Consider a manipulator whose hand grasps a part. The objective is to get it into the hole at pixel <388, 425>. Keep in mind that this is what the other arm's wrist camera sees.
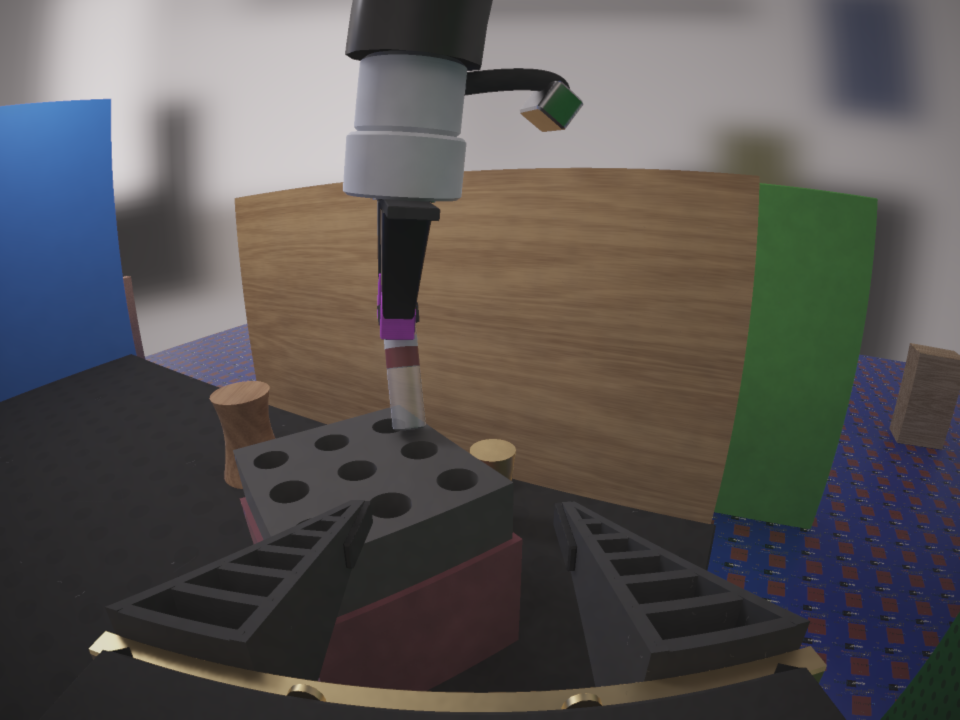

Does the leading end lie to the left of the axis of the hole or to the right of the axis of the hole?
right
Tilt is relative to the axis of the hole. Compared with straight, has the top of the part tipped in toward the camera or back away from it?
It has tipped 21 degrees back away from the camera.
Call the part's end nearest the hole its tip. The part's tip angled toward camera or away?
toward
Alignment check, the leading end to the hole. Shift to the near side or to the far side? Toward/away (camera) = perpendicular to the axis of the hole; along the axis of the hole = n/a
far side
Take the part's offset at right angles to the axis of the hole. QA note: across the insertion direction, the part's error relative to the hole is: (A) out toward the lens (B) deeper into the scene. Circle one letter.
A
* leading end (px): (409, 428)
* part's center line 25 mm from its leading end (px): (405, 387)
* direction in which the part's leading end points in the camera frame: [0.10, 0.99, -0.03]
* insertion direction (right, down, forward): [0.02, 0.95, 0.32]
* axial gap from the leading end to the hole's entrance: 4.3 mm
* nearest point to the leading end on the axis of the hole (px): (388, 419)
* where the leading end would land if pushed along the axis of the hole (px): (410, 434)
